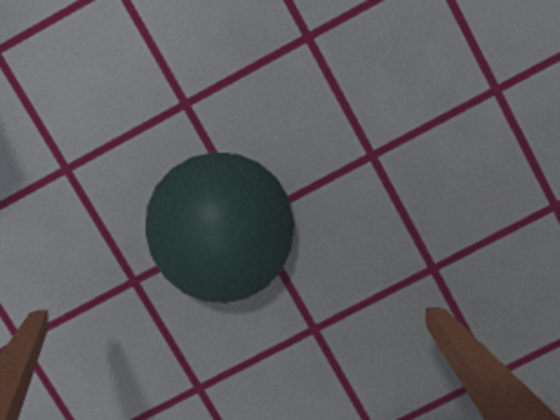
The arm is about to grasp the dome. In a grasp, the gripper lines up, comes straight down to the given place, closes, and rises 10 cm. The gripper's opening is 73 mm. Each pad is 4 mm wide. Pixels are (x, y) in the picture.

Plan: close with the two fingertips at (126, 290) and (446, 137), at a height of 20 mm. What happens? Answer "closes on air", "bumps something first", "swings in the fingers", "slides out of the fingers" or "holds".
closes on air
